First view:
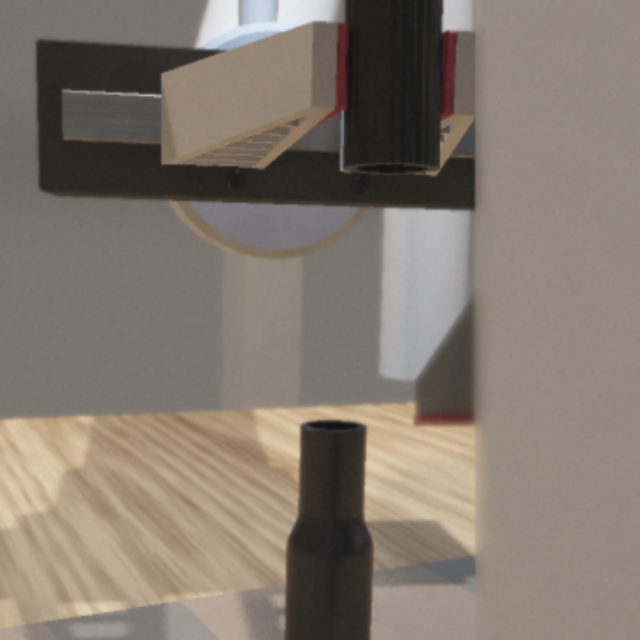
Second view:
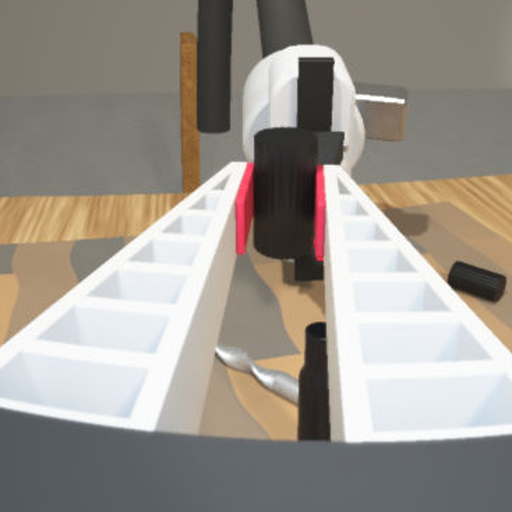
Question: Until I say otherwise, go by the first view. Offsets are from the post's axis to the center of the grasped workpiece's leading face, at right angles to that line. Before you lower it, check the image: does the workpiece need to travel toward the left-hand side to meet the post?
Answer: Yes
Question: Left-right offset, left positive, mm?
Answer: -8.1 mm
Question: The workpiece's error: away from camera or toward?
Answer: Away from the camera.
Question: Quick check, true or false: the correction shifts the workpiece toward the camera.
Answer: True
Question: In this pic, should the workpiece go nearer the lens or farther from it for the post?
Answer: Nearer
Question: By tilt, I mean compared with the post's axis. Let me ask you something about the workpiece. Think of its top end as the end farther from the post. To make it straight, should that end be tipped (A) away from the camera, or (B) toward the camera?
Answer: B
